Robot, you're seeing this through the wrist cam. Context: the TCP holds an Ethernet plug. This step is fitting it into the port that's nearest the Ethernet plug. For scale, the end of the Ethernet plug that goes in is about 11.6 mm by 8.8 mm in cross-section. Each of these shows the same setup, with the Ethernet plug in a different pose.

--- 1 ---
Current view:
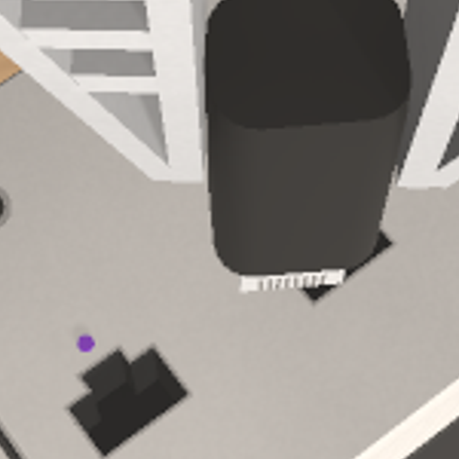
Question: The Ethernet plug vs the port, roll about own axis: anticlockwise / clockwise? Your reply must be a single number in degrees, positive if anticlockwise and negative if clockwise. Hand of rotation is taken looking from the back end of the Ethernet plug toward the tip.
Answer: -32
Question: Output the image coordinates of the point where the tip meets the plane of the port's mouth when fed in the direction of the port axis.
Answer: (285, 283)

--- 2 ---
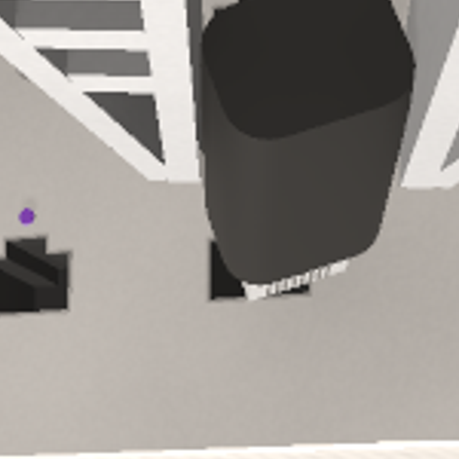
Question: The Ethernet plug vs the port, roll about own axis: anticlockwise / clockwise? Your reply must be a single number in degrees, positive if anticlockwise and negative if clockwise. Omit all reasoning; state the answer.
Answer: 20
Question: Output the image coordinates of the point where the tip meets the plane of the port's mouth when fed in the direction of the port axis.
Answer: (294, 265)

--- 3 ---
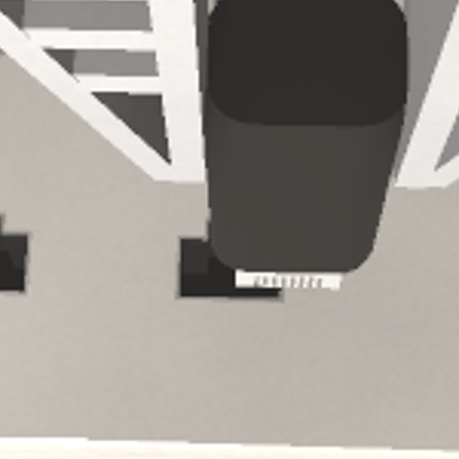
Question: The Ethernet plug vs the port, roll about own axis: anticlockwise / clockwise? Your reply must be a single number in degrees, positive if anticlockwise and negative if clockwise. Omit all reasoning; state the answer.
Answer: 0
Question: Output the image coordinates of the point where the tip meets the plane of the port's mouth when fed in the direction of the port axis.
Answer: (284, 281)

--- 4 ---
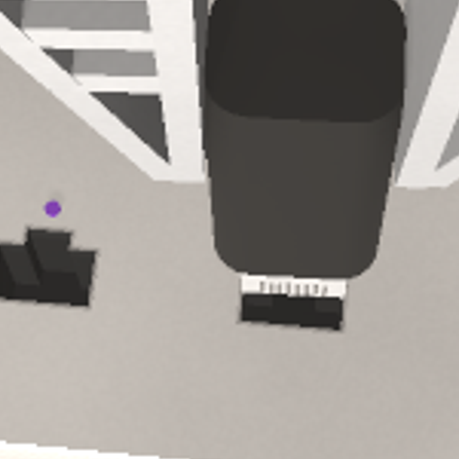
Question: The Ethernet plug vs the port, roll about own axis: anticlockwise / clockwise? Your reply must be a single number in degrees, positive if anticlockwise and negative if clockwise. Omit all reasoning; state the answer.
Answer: 2
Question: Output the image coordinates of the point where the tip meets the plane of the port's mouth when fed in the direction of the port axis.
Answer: (292, 299)

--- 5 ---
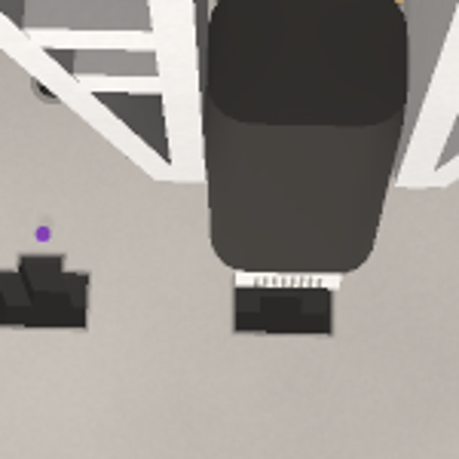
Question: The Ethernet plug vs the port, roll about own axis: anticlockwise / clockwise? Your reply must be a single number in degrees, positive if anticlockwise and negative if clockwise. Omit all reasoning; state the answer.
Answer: 0
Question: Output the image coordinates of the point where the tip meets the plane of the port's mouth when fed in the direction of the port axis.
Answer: (283, 305)

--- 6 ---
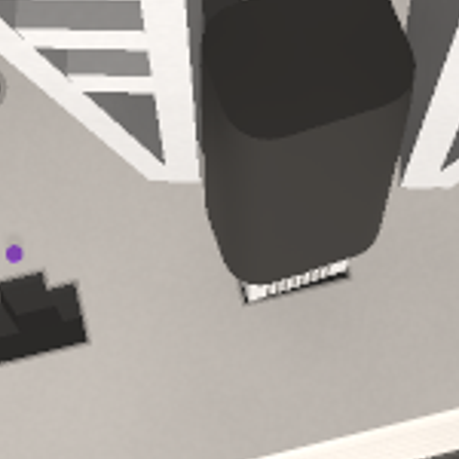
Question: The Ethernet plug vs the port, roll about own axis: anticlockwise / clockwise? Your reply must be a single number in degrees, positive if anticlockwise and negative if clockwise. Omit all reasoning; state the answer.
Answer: 5
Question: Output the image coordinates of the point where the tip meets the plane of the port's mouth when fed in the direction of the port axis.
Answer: (287, 261)

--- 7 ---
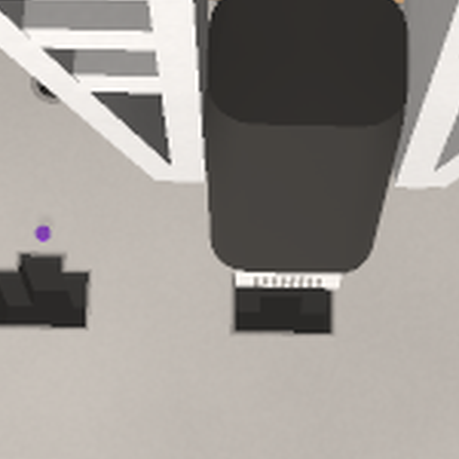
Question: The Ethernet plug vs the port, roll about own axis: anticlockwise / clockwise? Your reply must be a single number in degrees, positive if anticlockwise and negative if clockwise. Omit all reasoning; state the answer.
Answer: 0
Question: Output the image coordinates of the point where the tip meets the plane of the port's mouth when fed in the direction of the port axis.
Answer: (282, 306)

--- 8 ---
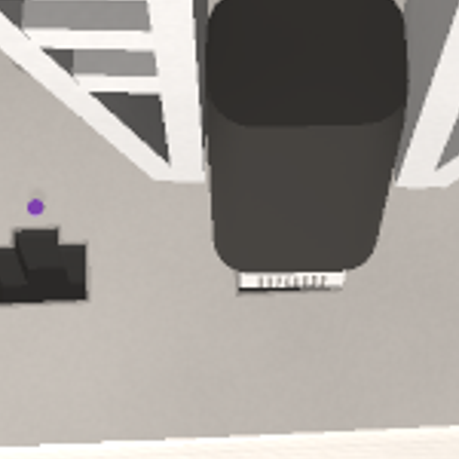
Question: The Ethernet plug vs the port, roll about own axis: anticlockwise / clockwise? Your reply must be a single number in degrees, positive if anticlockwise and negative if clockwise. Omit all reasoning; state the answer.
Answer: -1
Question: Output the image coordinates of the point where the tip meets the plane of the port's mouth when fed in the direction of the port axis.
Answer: (287, 288)
